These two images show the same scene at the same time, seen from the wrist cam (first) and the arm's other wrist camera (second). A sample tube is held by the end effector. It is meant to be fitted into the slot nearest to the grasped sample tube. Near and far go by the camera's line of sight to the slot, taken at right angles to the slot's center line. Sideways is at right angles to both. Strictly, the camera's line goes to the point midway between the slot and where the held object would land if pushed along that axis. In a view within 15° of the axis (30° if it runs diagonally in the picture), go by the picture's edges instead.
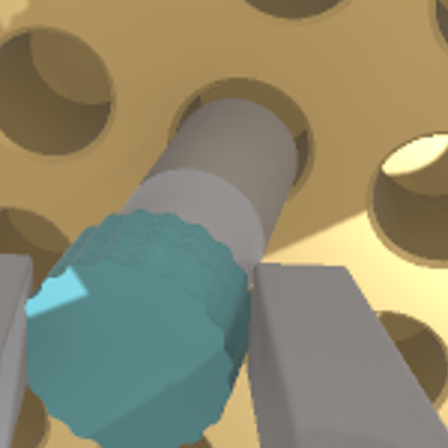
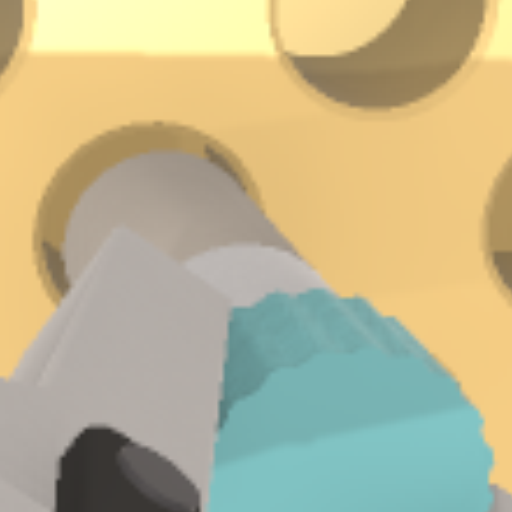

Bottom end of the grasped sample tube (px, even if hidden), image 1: [237, 154]
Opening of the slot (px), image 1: [240, 148]
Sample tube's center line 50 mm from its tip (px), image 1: [132, 343]
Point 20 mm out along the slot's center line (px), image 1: [220, 208]
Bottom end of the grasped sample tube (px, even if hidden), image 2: [158, 242]
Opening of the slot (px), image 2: [151, 237]
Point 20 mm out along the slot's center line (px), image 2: [192, 307]
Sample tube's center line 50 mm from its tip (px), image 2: [329, 477]
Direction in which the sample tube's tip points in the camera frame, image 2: [-0.27, -0.38, 0.89]
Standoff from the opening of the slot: 2 mm
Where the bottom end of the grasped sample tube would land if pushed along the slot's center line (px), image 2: [154, 236]
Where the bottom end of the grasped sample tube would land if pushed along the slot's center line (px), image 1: [238, 150]

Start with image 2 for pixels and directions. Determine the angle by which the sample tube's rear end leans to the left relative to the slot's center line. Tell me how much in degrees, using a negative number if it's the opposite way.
-2.0

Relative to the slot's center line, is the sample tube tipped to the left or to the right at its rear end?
Right

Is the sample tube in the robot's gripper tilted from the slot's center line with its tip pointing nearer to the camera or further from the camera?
Nearer

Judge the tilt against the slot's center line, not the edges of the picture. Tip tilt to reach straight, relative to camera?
4.1° away from the camera.
